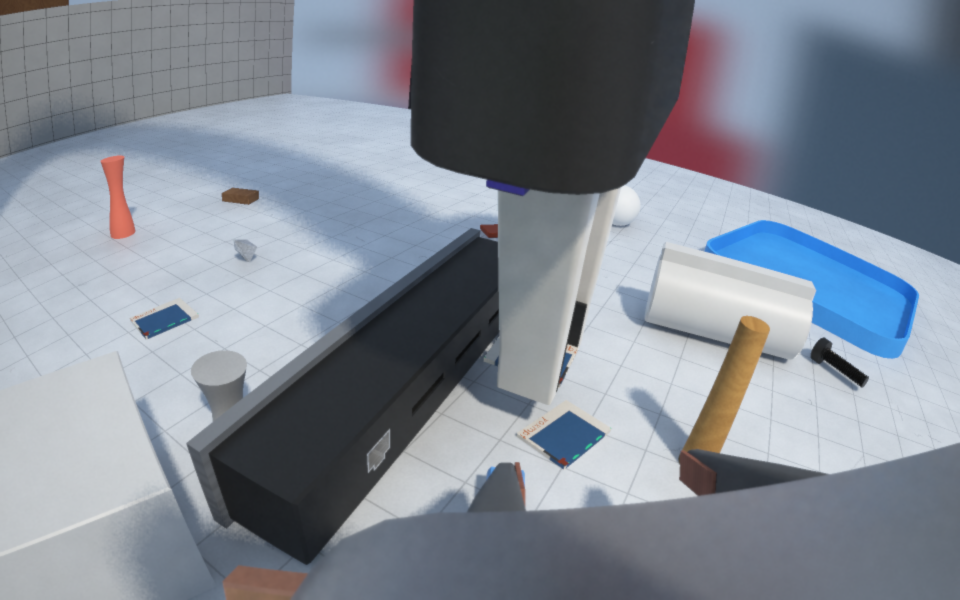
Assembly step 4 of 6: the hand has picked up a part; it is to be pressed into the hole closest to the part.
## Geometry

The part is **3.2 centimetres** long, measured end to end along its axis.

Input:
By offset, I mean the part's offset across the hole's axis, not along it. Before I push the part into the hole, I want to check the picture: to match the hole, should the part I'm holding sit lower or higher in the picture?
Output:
lower
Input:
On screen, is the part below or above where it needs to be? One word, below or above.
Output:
above
